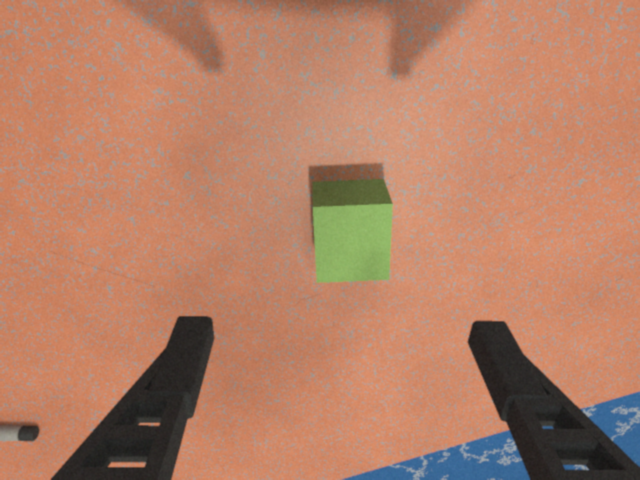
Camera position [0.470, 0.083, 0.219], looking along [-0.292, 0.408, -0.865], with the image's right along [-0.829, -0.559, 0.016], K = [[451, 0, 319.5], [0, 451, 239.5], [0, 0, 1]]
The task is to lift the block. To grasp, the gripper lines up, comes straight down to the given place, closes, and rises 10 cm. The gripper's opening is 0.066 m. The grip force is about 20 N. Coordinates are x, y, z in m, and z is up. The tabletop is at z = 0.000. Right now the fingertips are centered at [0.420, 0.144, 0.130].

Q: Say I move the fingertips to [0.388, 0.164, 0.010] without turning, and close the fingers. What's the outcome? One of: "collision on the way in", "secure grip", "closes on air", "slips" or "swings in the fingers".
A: secure grip

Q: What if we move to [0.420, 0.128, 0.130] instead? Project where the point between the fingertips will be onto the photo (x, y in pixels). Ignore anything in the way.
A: [380, 287]

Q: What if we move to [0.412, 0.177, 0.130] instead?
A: [301, 413]

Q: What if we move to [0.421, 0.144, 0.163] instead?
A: [349, 440]

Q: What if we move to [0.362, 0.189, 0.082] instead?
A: [385, 378]

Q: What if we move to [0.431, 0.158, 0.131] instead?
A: [279, 348]

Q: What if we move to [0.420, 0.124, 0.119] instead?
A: [385, 250]

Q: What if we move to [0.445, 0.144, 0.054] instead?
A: [278, 169]

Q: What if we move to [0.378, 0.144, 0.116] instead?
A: [450, 355]
